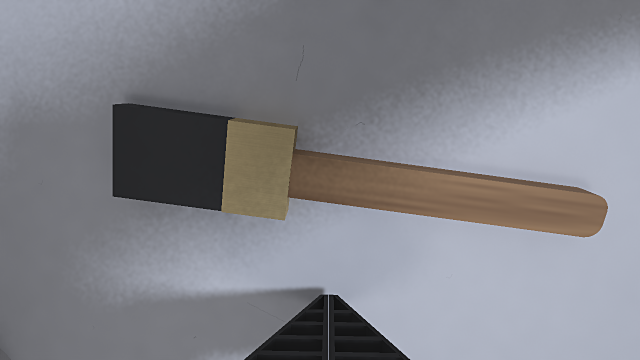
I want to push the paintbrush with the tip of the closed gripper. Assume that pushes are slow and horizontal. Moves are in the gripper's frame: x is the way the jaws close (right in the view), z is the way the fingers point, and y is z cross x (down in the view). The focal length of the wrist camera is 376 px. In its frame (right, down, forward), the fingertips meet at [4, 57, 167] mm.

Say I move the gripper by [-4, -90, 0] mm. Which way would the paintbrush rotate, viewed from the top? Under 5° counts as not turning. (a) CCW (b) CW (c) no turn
a

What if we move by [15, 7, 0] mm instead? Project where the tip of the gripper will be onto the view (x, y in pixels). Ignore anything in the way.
[363, 322]
